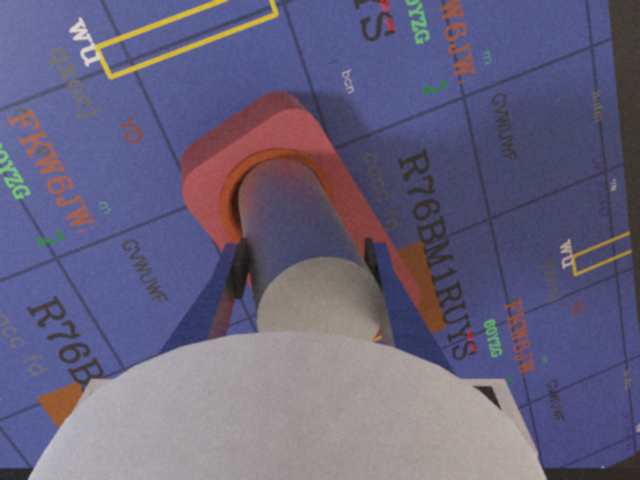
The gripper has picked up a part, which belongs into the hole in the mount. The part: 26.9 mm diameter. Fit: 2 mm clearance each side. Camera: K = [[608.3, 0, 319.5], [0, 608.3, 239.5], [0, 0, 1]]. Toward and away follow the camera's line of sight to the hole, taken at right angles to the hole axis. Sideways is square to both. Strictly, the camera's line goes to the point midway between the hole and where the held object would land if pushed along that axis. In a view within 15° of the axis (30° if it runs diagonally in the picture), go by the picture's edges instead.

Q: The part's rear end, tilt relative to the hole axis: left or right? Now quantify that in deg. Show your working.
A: Tip at (280, 199)
50 mm back along its center line: (304, 266)
If it were straight, that would be at (313, 268)
The difference has a component of 8.0 px left
At about 4.08 px/mm, that's 8.0 / 4.08 = 2.0 mm
Its rear end leans asin(2.0 / 50) = 2° that way, so its tip points right
Answer: 2° left

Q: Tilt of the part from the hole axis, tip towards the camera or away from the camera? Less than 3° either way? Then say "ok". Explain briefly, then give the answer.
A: If it were straight, the part would be seen about 22° from end-on
It's seen about 20° from end-on
Its rear end leans 22 - 20 = 2° towards the camera, so its tip points away from the camera
Answer: ok

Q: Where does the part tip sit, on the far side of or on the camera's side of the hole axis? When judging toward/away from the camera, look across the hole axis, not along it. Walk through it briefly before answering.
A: Tip at (280, 199), hole at (277, 205)
Gap along the axis ≈ 6.5 mm
Pushed straight in, it lands at (277, 192)
Its miss has a component of 12.4 px towards the camera
Scale that way ≈ 2.82 px/mm
Offset = 12.4 / 2.82 = 4.4 mm
Answer: camera's side
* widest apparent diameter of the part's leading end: 84 px
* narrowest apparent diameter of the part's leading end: 79 px
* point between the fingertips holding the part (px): (306, 254)
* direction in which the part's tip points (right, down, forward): [-0.17, -0.39, 0.90]
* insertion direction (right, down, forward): [-0.22, -0.40, 0.89]
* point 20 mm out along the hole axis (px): (288, 228)
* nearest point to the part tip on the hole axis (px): (281, 212)
